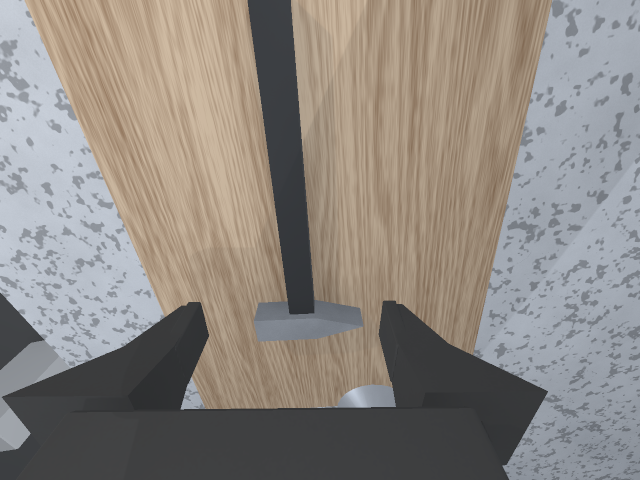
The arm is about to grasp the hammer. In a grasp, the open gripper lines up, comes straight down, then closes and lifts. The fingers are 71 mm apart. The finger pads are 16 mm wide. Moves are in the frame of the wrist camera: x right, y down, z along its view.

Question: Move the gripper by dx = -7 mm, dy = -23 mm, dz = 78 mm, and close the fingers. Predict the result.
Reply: The fingers miss it, and close on air.

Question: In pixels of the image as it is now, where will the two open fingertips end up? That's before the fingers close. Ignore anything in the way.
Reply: (240, 253) and (345, 253)

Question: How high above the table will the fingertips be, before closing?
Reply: 33 mm
